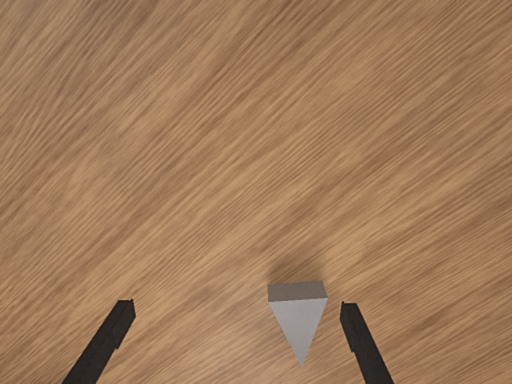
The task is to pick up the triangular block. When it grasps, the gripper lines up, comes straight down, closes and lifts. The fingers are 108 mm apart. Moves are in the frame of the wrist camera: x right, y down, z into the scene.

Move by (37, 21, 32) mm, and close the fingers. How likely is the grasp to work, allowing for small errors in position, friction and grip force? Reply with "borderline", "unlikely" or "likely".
borderline

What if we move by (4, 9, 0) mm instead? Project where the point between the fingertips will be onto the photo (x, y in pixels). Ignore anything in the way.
(245, 326)

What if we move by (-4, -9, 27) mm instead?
(233, 275)

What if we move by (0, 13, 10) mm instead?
(238, 323)

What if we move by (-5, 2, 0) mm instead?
(227, 312)

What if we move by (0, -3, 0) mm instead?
(237, 303)

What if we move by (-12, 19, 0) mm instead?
(214, 344)

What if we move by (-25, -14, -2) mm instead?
(189, 283)
